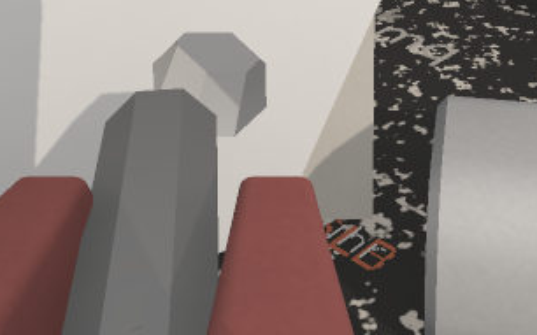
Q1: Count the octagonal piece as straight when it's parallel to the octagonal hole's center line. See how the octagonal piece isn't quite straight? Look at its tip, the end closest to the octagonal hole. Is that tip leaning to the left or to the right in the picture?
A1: Left

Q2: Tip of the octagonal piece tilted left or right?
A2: Left

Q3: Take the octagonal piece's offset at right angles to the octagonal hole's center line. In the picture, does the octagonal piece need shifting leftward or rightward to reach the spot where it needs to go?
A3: It needs shifting rightward.

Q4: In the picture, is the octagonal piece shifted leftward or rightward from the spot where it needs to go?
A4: It's shifted leftward.

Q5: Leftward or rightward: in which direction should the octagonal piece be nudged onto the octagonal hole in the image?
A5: Rightward

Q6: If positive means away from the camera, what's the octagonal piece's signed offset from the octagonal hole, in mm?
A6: +1 mm

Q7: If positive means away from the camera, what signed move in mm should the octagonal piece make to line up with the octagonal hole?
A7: -1 mm
